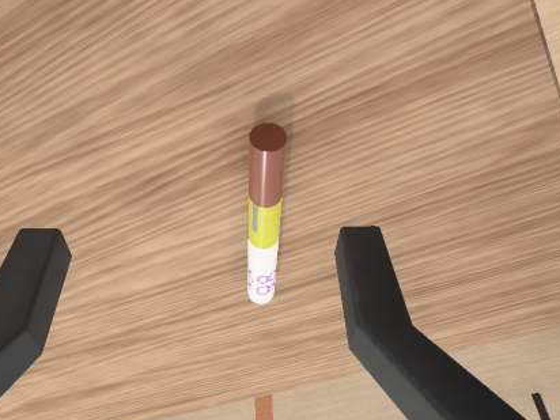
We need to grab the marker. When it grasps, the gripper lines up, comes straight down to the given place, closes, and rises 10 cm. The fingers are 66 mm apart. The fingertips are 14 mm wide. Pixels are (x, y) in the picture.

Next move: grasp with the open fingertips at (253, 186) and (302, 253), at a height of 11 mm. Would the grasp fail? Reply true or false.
true
